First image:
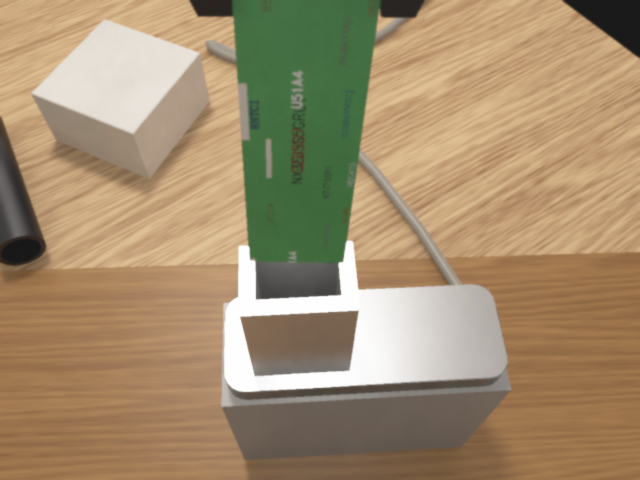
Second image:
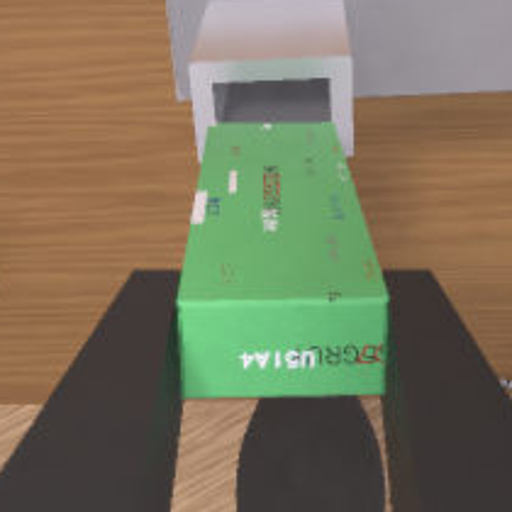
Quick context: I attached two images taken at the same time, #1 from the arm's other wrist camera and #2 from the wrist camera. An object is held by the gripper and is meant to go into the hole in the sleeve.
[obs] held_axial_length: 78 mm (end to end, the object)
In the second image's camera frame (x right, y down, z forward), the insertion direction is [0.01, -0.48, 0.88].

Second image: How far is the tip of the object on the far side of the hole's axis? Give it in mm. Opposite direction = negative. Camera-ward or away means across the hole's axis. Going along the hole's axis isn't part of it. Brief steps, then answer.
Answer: The second image: tip at (271, 154), hole at (272, 110)
The first image: tip at (296, 243), hole at (297, 277)
Let g be the gap along the axis, d the offset away from the second image's camera, and s the offset to the right in the second image
s ≈ 0.3 mm
In the second image it looks 8.0 mm out along the axis: 0.35 g + 0.94 d = 8.0
In the first image it looks 8.3 mm out along the axis: 0.47 g - 0.88 d - 0.1 s = 8.3
Solving: g = 19.8 mm, d = 1.1 mm
So: 1.1

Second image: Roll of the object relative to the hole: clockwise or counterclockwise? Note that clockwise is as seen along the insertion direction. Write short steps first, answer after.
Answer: Across its tip, its midline runs from (212, 155) to (330, 153)
Matched to the hole, that would run from (212, 157) to (330, 150)
So it's rolled about 3° clockwise
So: Clockwise

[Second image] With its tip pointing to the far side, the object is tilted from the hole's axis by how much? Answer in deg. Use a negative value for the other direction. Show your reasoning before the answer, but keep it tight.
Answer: Tip at (271, 154)
50 mm back along its center line: (277, 255)
If it were straight, that would be at (262, 293)
The difference has a component of 37.5 px to the near side
At about 6.22 px/mm, that's 37.5 / 6.22 = 6.0 mm
Its tail end leans asin(6.0 / 50) = 7° that way, so its tip points to the far side
So: 7

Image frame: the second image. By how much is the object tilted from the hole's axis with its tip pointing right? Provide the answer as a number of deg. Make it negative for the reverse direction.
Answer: -2

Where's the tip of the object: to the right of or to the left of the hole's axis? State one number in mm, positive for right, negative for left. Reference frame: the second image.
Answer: 0.3
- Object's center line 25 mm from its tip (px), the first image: (299, 173)
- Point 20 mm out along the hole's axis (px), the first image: (296, 239)
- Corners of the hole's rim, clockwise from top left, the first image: (254, 259), (338, 255), (342, 296), (254, 300)
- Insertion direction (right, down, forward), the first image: [-0.01, 0.52, 0.85]
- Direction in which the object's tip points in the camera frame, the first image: [-0.05, 0.62, 0.79]
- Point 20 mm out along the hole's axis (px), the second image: (270, 148)
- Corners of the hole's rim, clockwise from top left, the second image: (211, 83), (330, 77), (332, 138), (217, 142)
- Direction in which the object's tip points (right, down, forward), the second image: [-0.04, -0.37, 0.93]
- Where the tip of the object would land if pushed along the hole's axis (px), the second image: (274, 116)
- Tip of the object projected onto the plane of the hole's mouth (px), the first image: (298, 280)

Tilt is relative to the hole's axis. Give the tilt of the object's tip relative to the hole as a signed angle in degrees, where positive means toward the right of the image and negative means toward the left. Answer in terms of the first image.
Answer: -3°

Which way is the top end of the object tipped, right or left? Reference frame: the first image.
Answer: It's tipped right.
